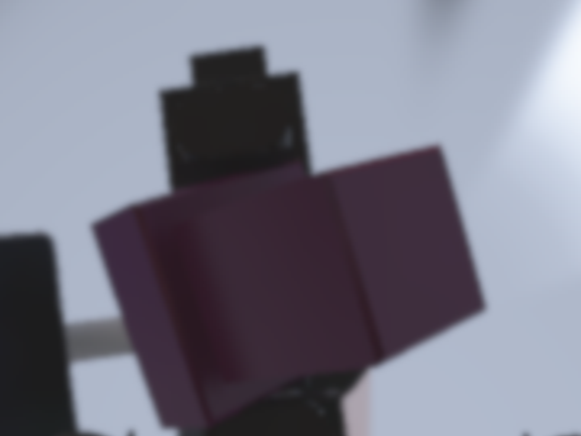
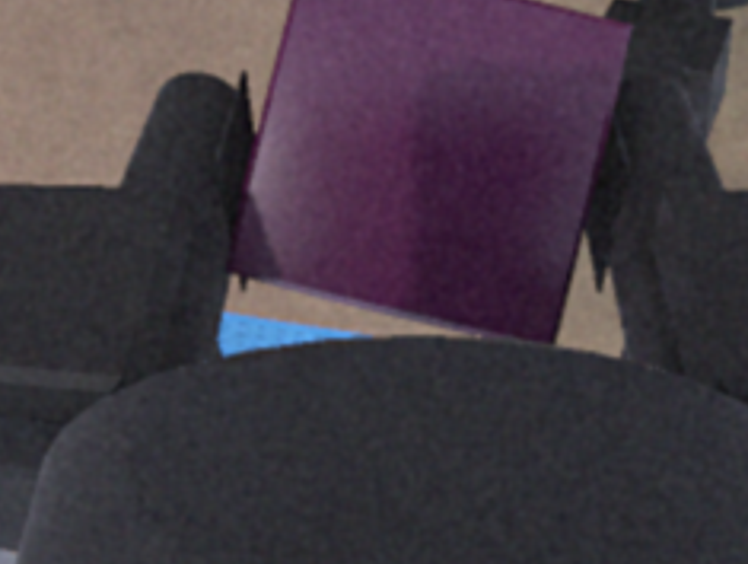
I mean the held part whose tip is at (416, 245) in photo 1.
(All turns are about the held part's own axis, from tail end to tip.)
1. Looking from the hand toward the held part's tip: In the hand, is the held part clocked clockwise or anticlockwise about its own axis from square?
clockwise
